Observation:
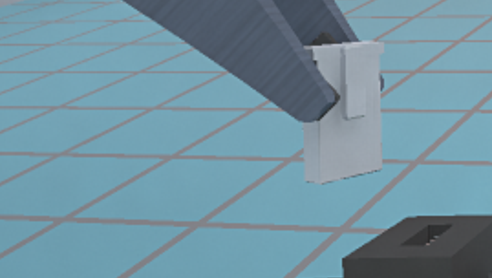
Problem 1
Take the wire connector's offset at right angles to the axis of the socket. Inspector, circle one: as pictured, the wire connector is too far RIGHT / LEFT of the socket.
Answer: Left
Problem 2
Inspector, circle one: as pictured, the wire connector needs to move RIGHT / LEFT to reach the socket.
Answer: Right
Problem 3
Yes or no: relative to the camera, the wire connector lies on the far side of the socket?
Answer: Yes
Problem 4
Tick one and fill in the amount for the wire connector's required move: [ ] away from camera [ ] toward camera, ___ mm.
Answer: Toward camera, 5.3 mm
